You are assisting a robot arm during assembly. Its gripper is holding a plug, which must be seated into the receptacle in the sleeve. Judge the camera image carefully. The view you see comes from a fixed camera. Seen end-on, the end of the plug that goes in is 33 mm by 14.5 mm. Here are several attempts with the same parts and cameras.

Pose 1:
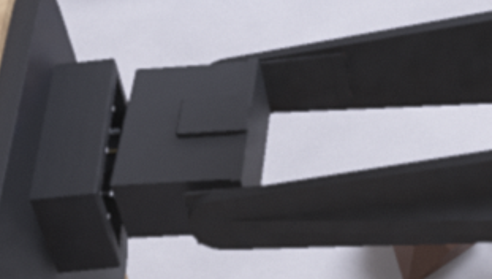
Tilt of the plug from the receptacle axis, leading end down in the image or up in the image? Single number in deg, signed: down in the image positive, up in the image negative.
-2

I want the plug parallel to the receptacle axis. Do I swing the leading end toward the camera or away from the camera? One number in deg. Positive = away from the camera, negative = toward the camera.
-3

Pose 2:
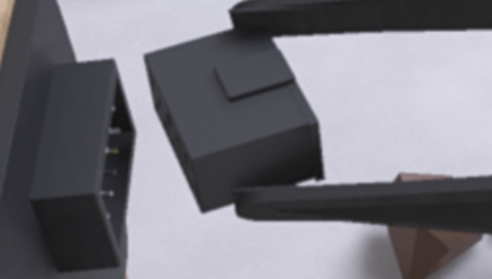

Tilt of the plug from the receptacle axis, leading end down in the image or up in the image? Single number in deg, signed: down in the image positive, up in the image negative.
11

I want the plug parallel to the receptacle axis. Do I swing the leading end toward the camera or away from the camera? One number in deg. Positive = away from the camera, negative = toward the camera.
17

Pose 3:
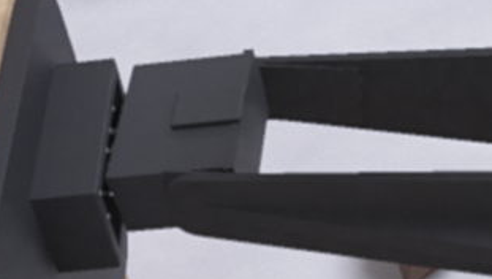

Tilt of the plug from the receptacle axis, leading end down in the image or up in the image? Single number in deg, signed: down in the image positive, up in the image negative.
0

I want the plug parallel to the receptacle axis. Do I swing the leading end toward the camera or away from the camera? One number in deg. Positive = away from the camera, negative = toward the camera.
-5

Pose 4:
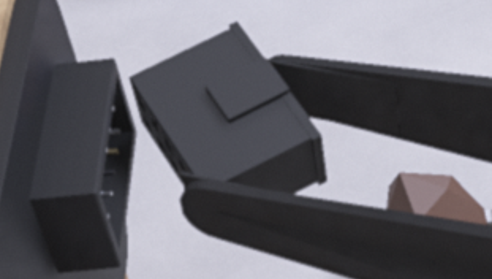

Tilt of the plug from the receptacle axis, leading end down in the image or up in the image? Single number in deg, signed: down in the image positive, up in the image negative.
20

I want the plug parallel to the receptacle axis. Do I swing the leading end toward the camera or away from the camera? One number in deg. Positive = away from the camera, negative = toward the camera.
20

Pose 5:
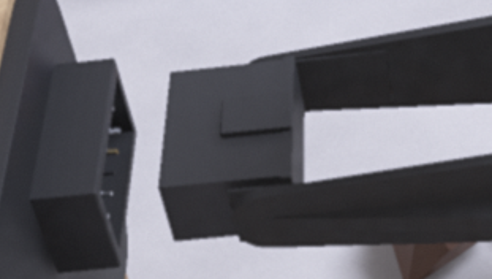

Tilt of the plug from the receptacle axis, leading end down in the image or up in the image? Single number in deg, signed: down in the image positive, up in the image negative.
0

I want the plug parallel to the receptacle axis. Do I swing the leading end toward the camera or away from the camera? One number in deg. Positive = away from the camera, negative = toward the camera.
0
